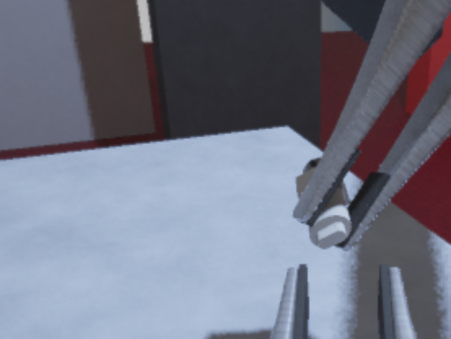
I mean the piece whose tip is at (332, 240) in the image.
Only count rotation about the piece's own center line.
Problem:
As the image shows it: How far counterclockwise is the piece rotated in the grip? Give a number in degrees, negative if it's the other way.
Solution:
-25
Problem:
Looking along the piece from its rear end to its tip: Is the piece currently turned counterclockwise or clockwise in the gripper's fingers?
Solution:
Counterclockwise
